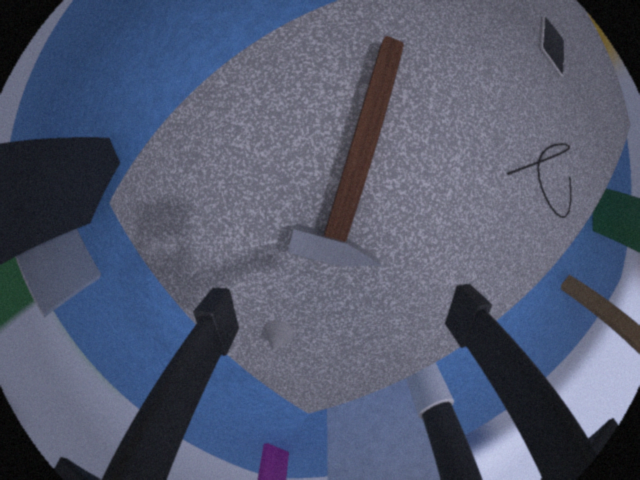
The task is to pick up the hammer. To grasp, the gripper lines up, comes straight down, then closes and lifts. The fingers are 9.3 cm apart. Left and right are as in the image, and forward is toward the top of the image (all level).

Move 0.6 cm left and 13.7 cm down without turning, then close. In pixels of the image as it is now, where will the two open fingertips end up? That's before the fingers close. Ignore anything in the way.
(279, 226) and (373, 226)

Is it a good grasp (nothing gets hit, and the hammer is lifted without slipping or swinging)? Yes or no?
No
